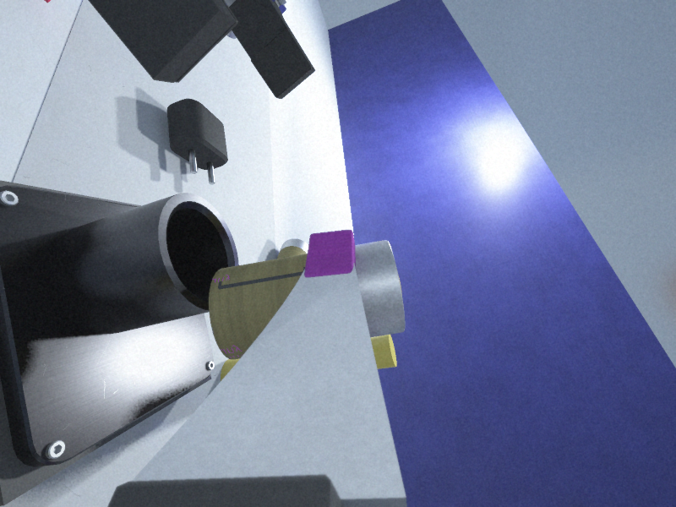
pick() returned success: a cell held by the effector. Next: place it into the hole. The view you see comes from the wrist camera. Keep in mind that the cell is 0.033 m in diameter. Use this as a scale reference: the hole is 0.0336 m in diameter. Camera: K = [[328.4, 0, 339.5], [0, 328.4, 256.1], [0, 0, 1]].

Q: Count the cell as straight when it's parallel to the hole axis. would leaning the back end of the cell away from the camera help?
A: no

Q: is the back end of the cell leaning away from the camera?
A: yes

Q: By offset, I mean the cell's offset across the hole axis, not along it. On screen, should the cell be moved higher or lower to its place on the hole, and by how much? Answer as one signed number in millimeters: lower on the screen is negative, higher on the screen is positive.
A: +24.0 mm

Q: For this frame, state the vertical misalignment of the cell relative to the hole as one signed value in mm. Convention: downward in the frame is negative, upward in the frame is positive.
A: -24.0 mm

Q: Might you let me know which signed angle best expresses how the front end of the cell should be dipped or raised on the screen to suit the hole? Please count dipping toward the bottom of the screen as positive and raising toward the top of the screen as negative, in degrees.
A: +4°
